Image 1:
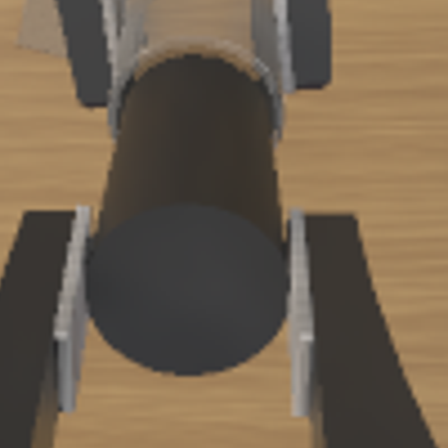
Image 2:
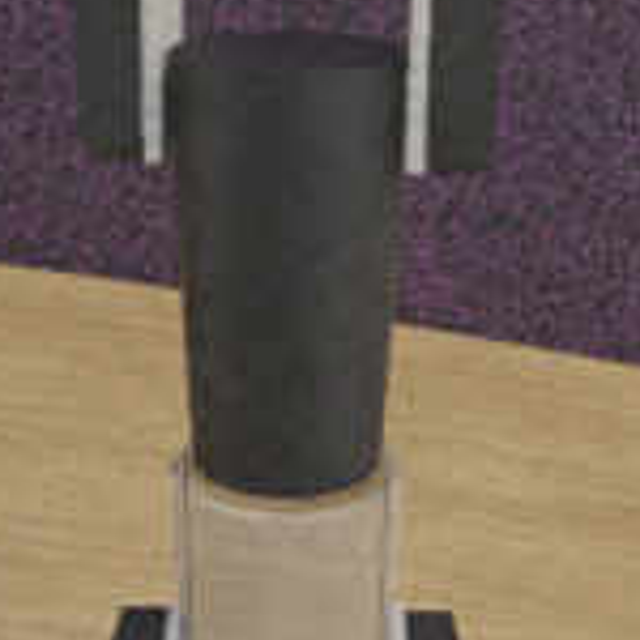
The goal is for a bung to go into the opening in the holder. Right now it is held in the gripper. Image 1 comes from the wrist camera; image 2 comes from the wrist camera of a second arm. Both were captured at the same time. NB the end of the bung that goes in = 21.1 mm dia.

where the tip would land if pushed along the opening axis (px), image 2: (286, 460)
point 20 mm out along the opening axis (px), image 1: (192, 191)
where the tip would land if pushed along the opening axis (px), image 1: (195, 118)
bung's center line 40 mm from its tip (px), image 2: (290, 65)
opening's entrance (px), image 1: (195, 118)
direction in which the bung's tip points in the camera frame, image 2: [-0.01, 0.87, 0.49]
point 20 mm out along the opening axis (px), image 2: (288, 276)
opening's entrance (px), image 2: (286, 460)
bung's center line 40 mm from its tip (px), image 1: (188, 285)
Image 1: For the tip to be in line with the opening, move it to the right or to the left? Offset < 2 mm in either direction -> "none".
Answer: none
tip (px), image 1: (195, 121)
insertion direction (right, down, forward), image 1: [0.03, -0.42, 0.91]
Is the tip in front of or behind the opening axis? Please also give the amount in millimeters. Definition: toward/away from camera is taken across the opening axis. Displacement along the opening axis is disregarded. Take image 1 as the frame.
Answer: 0 mm
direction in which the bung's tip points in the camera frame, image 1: [0.03, -0.42, 0.91]
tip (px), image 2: (286, 453)
